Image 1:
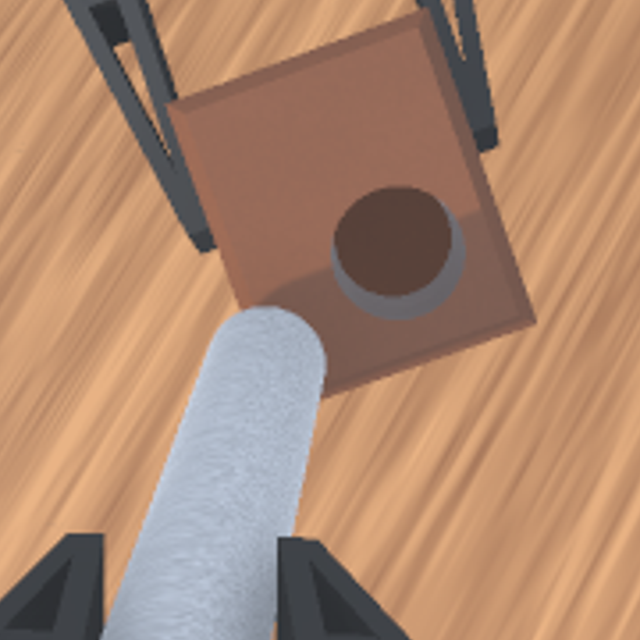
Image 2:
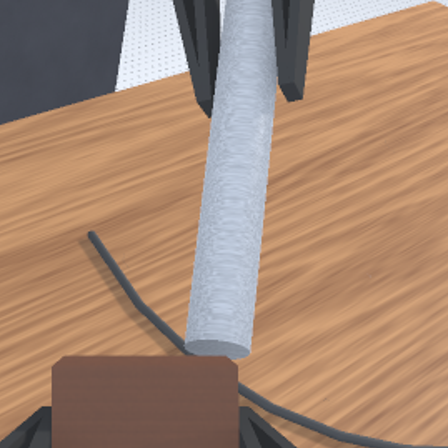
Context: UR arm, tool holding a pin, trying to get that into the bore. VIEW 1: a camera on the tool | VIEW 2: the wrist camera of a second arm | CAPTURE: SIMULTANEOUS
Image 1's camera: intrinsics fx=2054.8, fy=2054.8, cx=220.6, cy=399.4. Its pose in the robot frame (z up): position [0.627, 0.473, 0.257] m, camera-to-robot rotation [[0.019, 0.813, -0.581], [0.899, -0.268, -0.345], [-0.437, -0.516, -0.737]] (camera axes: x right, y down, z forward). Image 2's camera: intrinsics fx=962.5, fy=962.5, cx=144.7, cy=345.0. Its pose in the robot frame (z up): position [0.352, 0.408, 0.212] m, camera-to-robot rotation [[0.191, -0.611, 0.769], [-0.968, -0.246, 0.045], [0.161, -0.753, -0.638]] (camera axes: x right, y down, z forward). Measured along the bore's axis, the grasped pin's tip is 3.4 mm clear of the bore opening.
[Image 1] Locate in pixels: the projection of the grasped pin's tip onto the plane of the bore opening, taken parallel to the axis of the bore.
(267, 359)

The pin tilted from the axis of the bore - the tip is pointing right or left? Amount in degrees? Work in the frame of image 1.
3° right

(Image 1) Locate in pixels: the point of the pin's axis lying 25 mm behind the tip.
(241, 450)

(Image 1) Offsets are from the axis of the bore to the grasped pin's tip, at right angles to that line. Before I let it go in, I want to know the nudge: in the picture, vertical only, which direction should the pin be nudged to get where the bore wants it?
Up

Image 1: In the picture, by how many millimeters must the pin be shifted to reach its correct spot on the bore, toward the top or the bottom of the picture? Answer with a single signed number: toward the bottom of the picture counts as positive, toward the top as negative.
-11.6 mm

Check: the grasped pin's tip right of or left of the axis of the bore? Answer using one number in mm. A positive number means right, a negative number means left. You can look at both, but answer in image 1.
-13.9

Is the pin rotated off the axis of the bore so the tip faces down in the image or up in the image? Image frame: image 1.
up

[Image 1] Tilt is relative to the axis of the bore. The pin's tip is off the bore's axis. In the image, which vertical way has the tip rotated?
Up

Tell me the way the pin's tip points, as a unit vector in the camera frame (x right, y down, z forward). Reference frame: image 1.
[0.11, -0.35, 0.93]

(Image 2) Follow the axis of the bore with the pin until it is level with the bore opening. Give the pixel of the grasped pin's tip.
(217, 367)

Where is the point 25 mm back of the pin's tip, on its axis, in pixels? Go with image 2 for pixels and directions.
(230, 230)

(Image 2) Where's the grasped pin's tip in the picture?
(217, 349)

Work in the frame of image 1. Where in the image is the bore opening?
(398, 253)

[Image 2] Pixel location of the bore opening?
(127, 365)

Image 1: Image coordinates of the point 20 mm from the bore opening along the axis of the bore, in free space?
(402, 264)

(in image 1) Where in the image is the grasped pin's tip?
(266, 363)

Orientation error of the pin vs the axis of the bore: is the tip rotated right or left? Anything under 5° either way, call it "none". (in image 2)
left

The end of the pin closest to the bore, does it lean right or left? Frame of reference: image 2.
It leans left.
